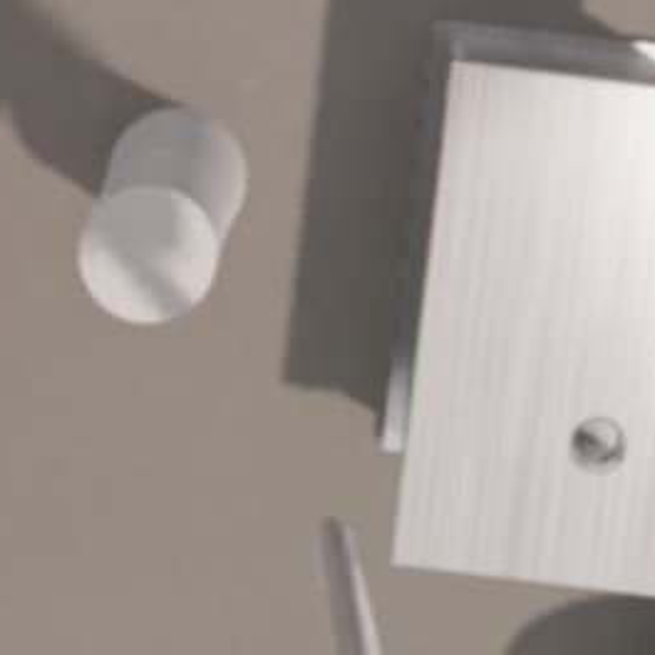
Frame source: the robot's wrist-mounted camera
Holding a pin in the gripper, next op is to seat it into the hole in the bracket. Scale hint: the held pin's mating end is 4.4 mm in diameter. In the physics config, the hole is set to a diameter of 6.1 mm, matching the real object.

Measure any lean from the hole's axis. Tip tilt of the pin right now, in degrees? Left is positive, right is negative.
+8°
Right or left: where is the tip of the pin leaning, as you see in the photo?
left
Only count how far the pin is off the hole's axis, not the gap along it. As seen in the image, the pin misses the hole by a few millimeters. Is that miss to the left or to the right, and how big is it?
To the left, 35.3 mm
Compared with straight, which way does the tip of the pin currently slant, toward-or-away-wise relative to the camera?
Away from the camera
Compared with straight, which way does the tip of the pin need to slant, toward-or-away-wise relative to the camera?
Toward the camera
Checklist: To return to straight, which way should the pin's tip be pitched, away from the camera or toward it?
The tip should be pitched 11° toward the camera.
